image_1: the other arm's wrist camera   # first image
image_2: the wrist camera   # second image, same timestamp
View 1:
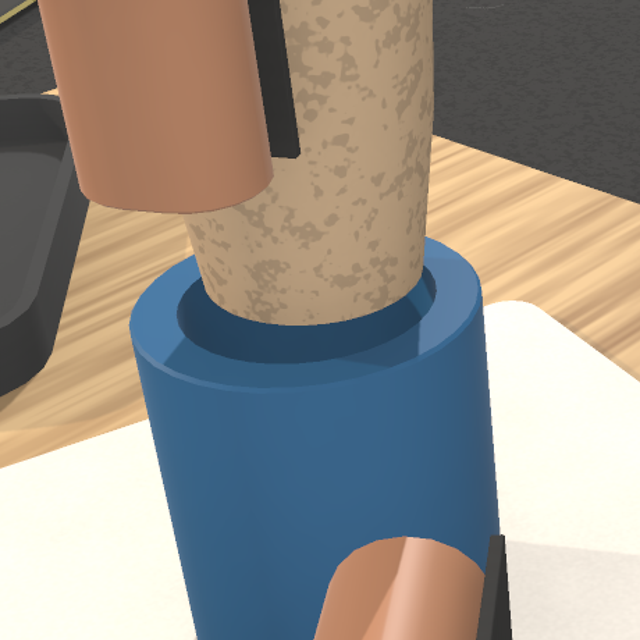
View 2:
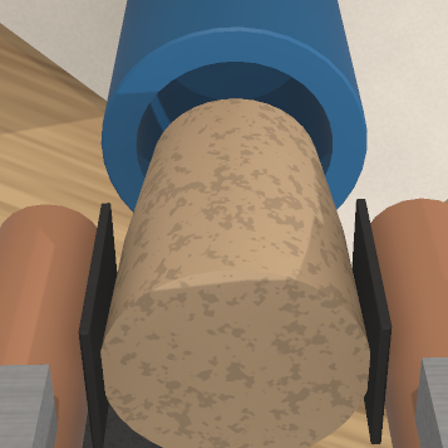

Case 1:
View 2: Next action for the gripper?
Move the held stopper 0.12 cm toward the viewer. Then push it straight in.
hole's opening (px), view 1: (308,297)
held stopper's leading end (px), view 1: (314,270)
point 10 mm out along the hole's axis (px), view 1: (296,215)
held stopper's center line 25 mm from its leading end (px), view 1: (289,51)
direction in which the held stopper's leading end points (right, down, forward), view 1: [-0.03, 0.84, 0.54]
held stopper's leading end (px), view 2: (235,169)
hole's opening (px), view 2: (234,148)
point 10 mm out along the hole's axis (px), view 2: (235,189)
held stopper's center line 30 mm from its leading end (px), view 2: (235,323)
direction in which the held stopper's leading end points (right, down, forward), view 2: [-0.01, -0.53, 0.85]
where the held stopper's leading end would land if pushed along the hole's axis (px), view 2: (234,155)
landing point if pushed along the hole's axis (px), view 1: (318,298)
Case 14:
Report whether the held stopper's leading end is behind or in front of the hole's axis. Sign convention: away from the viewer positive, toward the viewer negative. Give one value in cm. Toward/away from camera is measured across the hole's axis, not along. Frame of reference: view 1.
-0.05
